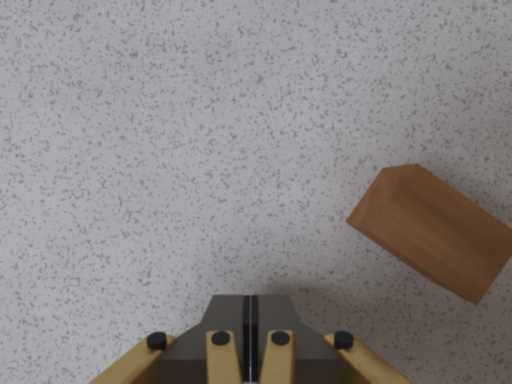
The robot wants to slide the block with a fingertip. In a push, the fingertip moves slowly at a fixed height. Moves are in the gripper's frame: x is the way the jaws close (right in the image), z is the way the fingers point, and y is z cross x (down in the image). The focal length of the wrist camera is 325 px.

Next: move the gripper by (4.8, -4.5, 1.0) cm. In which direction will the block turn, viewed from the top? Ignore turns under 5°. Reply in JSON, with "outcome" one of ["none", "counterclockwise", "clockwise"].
{"outcome": "clockwise"}

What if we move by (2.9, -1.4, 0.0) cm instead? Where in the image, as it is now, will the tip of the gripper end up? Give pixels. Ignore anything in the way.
(345, 281)

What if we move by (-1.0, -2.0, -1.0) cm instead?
(215, 279)

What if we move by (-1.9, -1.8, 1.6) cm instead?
(198, 248)

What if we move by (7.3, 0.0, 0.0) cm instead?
(479, 321)
